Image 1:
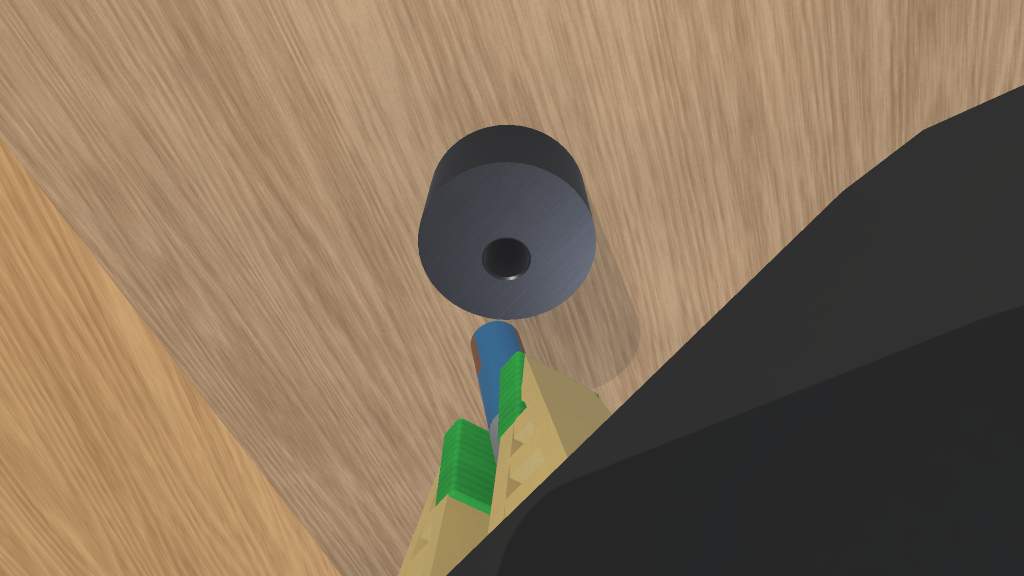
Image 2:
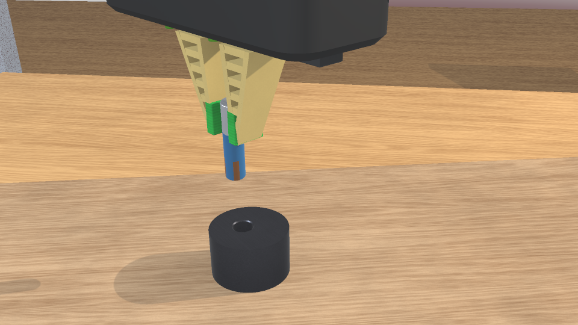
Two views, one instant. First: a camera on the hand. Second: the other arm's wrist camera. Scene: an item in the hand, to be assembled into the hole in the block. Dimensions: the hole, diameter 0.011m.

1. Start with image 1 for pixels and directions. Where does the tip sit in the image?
(495, 341)
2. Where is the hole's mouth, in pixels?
(506, 259)
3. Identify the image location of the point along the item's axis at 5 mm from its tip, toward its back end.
(498, 354)
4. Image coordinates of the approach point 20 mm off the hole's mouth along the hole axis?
(505, 304)
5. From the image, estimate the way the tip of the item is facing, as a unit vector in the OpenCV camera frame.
[-0.17, -0.47, 0.87]
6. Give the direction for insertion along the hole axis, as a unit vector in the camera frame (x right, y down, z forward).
[0.00, -0.53, 0.85]
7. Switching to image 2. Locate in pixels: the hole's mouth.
(242, 225)
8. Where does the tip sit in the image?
(235, 175)
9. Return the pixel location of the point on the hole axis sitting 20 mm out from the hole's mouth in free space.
(241, 193)
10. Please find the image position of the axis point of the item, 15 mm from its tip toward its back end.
(234, 151)
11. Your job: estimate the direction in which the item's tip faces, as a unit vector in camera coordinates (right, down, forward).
[-0.01, 0.81, 0.59]
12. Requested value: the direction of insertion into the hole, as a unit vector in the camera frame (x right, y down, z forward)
[0.01, 0.90, 0.43]
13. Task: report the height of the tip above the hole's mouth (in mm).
29.2 mm
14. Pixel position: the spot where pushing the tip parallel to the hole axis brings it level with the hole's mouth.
(238, 223)
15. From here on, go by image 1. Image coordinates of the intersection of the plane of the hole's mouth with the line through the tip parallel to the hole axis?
(497, 270)
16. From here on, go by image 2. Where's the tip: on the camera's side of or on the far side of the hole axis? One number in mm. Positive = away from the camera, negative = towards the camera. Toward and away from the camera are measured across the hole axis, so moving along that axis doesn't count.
3.1
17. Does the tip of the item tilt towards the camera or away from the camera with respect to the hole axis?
Away
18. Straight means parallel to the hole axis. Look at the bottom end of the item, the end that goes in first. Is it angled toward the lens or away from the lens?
away
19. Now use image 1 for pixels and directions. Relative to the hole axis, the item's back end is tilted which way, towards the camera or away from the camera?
Towards
